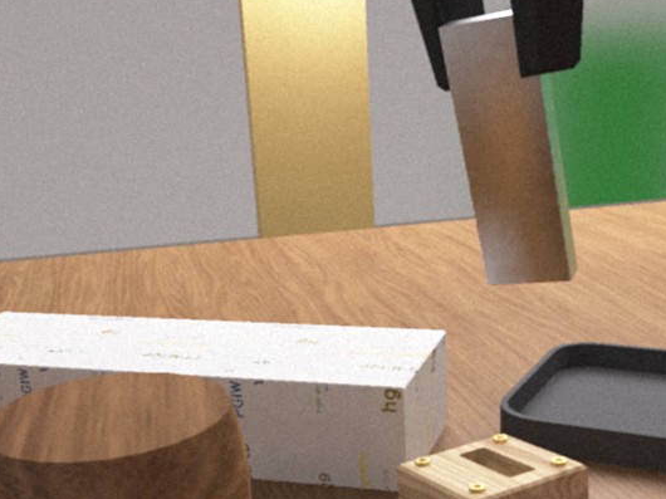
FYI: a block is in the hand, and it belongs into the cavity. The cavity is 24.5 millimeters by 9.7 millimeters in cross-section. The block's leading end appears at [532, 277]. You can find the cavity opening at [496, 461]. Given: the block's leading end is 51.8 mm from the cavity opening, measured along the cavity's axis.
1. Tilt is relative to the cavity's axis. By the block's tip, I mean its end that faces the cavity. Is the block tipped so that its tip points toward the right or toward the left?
Its tip points toward the right.
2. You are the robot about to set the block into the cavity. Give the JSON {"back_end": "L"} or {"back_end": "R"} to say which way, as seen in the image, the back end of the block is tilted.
{"back_end": "L"}
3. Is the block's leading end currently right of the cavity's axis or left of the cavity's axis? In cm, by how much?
1.2 cm right
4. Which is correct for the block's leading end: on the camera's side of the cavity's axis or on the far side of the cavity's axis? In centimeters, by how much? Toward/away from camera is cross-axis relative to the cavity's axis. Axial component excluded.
0.3 cm to the camera's side
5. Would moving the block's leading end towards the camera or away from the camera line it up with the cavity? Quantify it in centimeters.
0.3 cm away
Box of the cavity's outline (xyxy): [456, 446, 537, 478]
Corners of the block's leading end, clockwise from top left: [496, 274], [578, 269], [570, 281], [487, 285]
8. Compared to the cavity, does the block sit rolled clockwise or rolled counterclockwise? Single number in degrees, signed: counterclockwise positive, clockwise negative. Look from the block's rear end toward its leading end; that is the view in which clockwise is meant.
33
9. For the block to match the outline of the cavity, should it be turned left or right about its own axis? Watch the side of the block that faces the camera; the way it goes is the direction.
Left
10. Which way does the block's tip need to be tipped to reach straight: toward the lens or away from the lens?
Toward the lens, by 11°.
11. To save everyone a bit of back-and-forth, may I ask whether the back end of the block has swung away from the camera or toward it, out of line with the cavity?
Toward
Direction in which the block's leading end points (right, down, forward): [0.22, 0.88, 0.42]
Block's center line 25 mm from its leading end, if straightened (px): [528, 180]
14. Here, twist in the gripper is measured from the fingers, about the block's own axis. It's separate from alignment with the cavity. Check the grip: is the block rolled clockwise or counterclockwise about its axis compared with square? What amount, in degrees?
27° counterclockwise
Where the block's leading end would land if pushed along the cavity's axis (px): [540, 463]
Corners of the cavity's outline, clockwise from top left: [456, 454], [483, 446], [537, 469], [509, 478]
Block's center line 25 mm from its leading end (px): [516, 185]
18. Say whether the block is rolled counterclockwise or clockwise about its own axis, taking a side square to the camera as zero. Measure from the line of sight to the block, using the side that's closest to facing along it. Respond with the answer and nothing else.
Clockwise
